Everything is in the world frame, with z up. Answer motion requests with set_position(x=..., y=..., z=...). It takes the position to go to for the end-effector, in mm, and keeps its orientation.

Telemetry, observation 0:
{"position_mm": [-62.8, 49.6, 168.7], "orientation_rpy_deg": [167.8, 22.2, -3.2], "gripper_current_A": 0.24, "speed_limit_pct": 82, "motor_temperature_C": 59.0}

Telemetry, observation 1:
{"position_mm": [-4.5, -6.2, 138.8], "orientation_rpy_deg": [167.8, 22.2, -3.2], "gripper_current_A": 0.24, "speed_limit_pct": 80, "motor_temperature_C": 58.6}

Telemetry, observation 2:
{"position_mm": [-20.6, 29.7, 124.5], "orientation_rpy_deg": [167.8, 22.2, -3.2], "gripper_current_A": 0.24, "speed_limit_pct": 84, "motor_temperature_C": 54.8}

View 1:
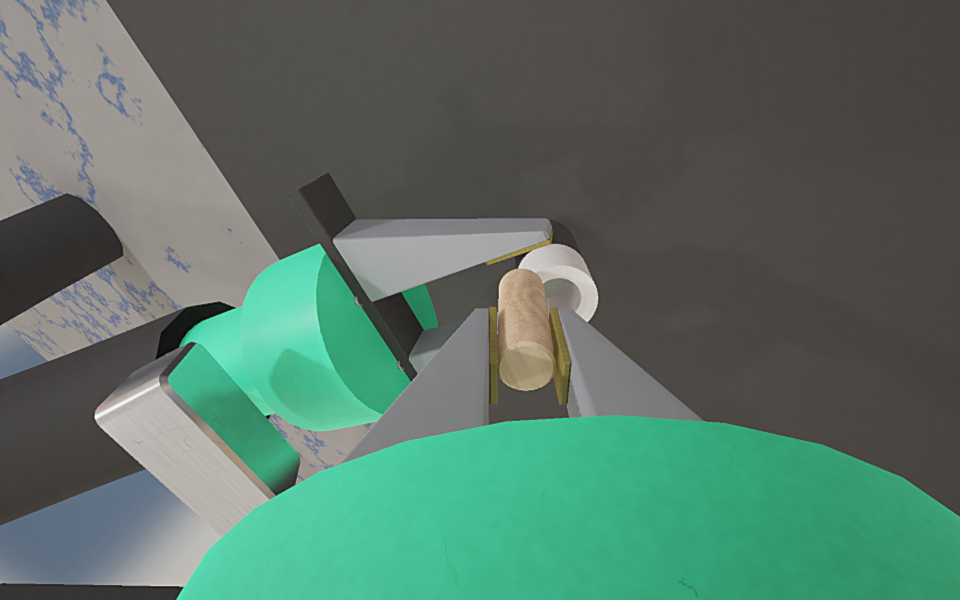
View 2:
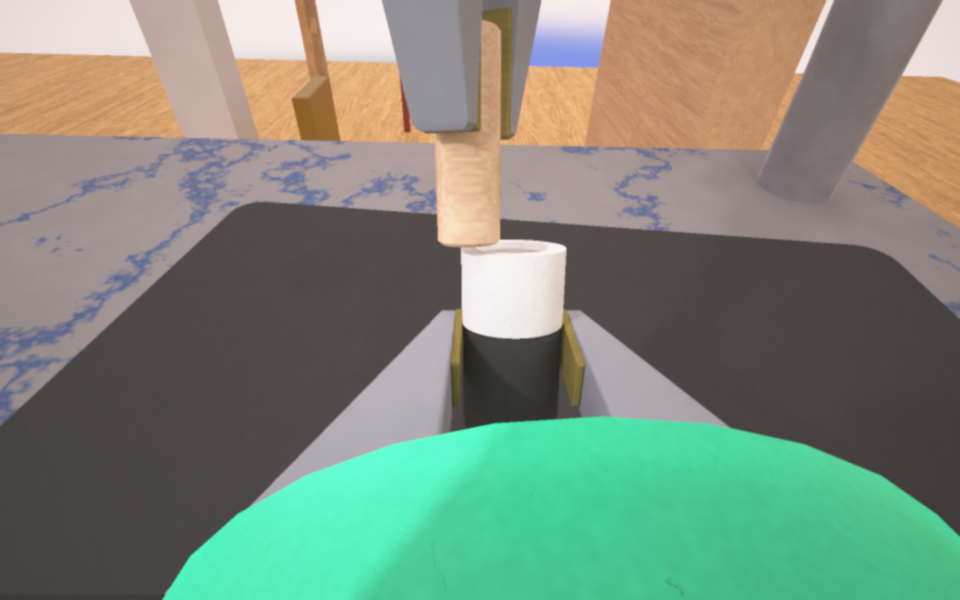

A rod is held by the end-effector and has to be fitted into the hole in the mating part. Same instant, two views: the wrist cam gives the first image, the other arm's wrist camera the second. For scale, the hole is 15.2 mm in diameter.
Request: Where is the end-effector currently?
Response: [-20.6, 29.7, 124.5]

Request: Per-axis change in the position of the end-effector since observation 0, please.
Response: [42.2, -19.9, -44.2]
